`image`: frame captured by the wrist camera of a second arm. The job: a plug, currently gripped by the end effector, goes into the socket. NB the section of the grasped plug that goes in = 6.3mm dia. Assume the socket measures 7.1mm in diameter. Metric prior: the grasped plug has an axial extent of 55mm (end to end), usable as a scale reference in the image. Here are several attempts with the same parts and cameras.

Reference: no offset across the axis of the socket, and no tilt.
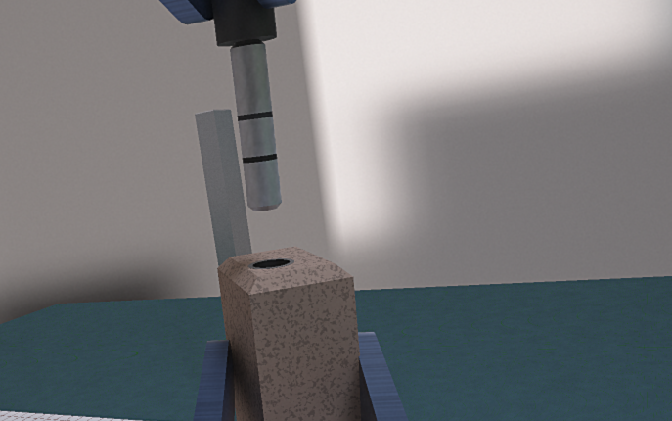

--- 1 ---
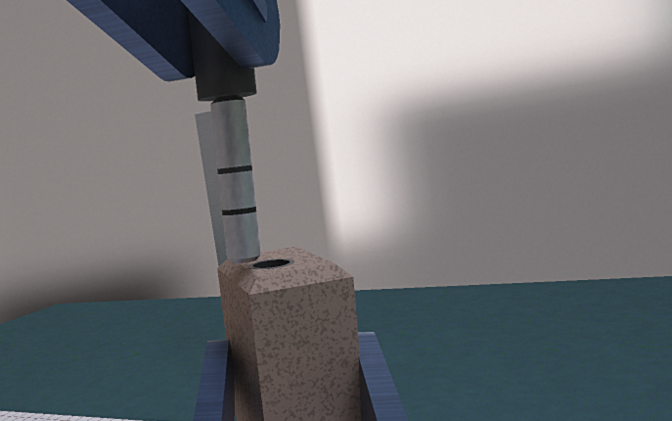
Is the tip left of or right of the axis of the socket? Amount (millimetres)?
Left, 4.9 mm

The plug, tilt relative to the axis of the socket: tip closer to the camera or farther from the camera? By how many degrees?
Closer, 3°

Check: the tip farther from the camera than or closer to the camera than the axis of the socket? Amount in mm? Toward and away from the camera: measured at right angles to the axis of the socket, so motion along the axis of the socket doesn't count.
Closer, 2.3 mm

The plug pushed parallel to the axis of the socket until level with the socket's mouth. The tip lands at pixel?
(245, 269)

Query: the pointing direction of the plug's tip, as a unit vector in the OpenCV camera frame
[0.11, 0.98, 0.17]

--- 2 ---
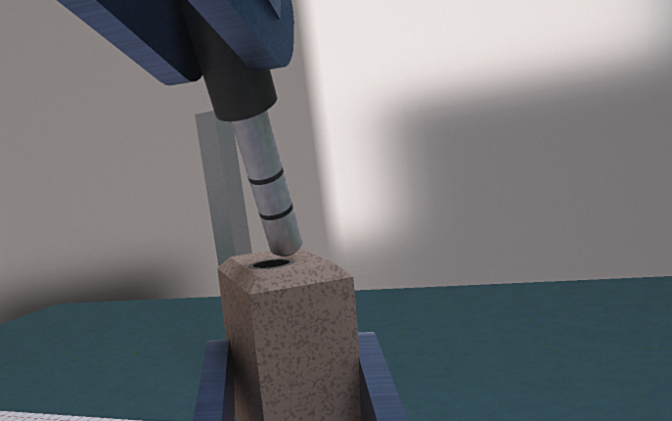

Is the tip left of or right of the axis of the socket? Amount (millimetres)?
Right, 3.3 mm

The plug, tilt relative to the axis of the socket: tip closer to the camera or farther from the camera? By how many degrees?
Farther, 23°

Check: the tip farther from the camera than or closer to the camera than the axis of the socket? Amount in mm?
Farther, 1.7 mm

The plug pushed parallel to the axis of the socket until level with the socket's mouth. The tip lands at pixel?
(288, 260)

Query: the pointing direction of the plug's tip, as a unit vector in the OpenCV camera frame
[0.30, 0.77, 0.57]

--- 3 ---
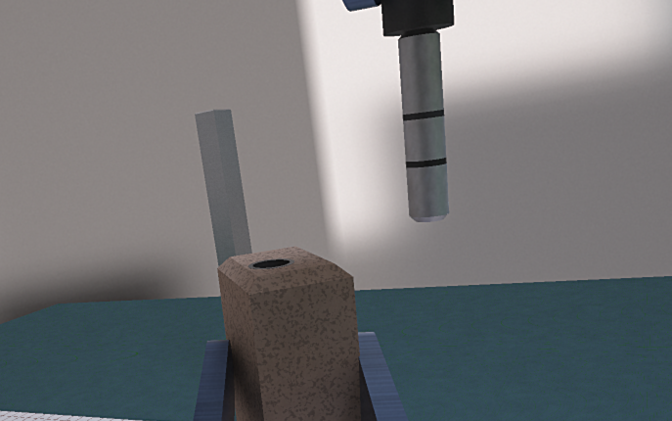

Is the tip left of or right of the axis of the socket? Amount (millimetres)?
Right, 28.0 mm

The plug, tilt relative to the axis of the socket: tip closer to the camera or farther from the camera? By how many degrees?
Closer, 1°

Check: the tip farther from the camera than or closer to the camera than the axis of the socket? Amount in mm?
Closer, 10.7 mm

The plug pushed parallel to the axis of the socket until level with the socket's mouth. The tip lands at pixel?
(431, 262)

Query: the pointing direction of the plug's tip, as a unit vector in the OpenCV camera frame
[0.13, 0.97, 0.21]

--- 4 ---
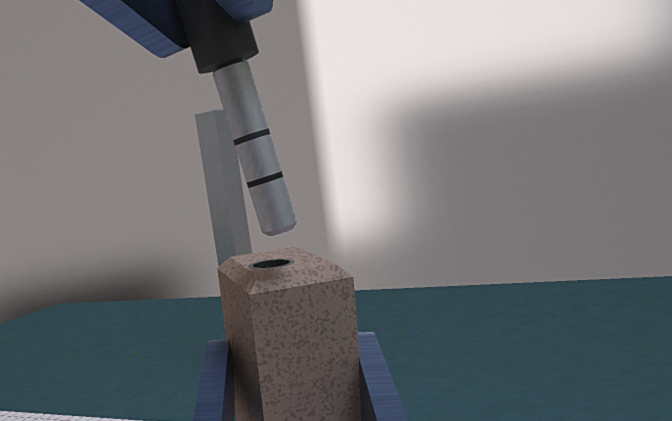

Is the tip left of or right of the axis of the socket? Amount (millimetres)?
Right, 2.4 mm

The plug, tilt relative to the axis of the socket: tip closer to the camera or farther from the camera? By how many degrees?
Closer, 4°

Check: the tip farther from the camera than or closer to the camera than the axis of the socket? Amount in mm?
Closer, 9.8 mm

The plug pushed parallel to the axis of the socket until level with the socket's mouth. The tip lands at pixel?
(285, 273)

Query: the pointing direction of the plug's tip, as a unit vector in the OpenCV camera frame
[0.31, 0.94, 0.14]
